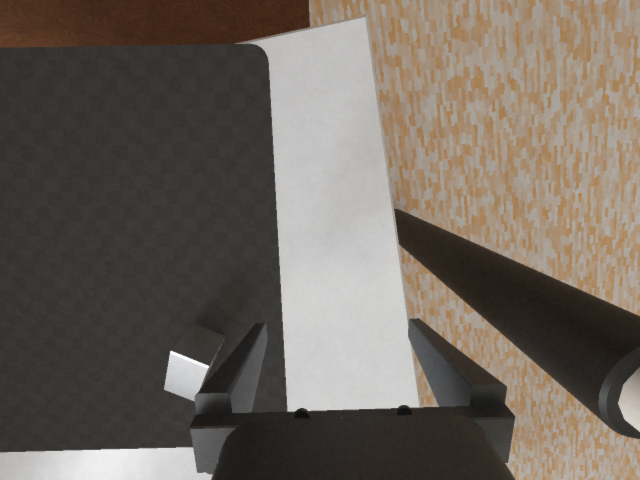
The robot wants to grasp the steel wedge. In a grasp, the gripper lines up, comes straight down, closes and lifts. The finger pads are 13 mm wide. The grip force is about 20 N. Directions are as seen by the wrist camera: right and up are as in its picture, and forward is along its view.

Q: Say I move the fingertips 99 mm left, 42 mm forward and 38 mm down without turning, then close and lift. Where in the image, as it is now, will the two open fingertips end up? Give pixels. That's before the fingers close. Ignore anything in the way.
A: (143, 365) and (256, 362)

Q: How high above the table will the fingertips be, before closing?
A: 13 mm

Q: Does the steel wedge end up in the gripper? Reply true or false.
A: true

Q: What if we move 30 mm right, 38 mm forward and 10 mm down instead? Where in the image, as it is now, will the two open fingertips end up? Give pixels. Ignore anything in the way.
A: (318, 329) and (433, 326)

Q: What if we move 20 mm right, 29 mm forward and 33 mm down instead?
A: (302, 366) and (423, 362)

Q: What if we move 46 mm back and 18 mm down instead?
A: (247, 407) and (440, 401)

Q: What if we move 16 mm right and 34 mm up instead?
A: (293, 273) and (435, 269)

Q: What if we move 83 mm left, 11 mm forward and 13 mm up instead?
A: (138, 305) and (271, 301)
